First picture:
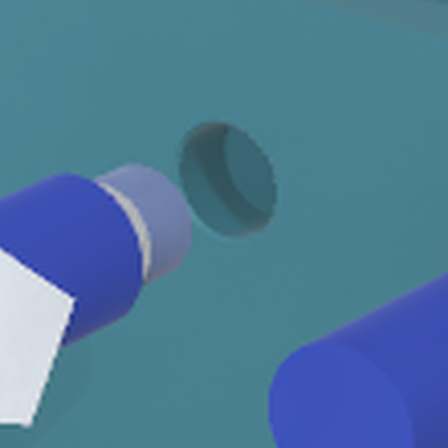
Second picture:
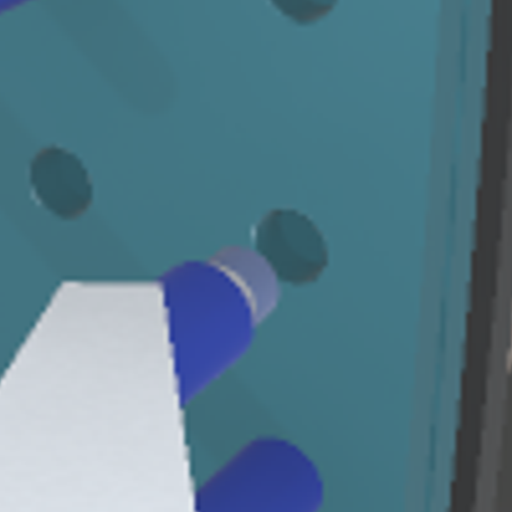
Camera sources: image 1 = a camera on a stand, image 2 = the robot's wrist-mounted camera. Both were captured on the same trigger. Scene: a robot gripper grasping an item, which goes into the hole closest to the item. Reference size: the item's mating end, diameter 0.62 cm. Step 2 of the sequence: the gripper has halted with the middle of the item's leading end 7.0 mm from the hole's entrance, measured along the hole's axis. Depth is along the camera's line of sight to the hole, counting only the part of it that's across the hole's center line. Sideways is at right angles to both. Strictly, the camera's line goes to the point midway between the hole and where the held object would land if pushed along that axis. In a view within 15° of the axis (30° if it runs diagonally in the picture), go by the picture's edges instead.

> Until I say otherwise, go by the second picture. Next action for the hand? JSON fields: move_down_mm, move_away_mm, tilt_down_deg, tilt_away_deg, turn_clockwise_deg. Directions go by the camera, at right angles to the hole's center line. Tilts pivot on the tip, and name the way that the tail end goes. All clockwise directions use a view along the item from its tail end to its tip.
{"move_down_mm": 0.0, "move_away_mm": 0.0, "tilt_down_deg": 0, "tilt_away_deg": 0, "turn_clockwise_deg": 0}

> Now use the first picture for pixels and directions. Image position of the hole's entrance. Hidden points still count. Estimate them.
[225, 182]

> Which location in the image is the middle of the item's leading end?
[147, 218]

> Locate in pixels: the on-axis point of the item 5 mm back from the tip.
[89, 245]

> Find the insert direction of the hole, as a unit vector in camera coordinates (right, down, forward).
[0.69, -0.28, 0.66]

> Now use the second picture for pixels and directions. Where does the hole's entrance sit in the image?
[288, 247]

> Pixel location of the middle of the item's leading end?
[244, 282]

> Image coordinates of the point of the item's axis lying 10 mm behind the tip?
[175, 336]

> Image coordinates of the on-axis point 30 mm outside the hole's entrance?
[72, 415]

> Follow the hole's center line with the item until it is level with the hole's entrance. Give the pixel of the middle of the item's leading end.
[288, 247]

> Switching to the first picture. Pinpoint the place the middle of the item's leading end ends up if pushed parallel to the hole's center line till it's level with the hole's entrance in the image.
[225, 182]

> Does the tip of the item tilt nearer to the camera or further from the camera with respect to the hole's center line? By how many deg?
0 degrees
